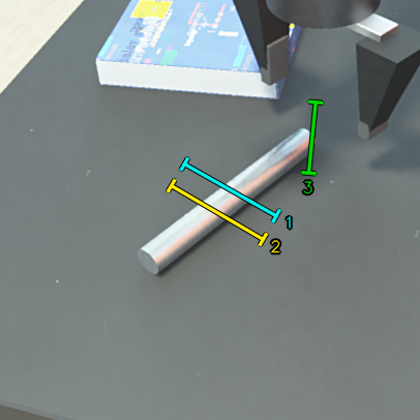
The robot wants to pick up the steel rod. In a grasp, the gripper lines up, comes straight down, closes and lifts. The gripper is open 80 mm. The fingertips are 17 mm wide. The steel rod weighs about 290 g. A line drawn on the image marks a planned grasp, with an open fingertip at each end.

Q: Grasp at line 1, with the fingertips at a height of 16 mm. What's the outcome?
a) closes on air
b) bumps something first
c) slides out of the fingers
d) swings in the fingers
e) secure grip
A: c
